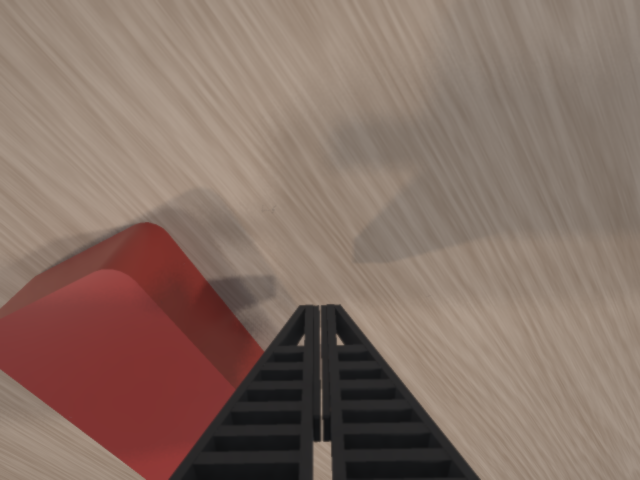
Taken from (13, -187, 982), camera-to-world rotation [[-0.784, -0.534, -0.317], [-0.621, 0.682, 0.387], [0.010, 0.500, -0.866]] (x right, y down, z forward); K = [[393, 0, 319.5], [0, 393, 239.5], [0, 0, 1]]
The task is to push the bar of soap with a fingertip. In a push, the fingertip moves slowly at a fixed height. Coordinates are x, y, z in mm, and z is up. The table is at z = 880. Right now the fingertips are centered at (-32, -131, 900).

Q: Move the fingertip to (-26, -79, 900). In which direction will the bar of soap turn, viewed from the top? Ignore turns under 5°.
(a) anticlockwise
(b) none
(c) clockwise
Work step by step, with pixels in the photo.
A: The push goes from (320, 316) to (204, 407).
In the photo, it goes mostly left.
The center of mass is at (156, 367). Projected to the push's height, it's at (147, 387).
The push's line passes below the center of mass.
Pushing left, below the center of mass, turns it clockwise.
Answer: c
